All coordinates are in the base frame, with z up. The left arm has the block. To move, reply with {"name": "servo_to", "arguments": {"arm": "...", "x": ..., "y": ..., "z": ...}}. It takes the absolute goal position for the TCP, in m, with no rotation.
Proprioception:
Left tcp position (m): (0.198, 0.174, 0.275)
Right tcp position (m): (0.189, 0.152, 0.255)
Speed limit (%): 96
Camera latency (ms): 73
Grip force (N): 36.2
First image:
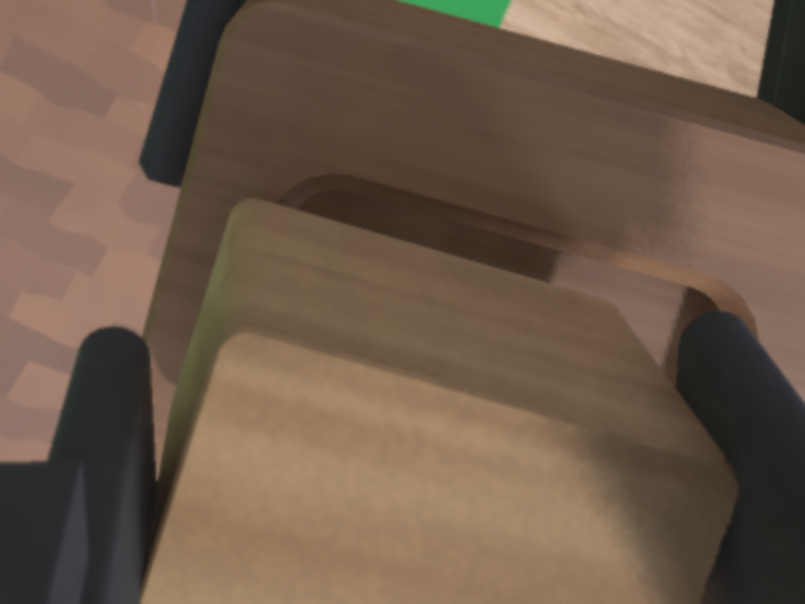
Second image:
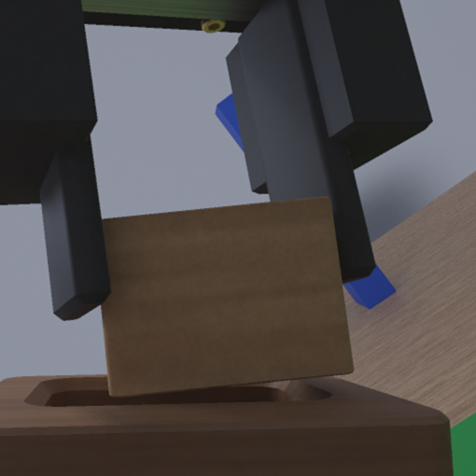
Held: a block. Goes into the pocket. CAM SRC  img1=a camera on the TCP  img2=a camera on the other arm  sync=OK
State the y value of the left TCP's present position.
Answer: 0.174
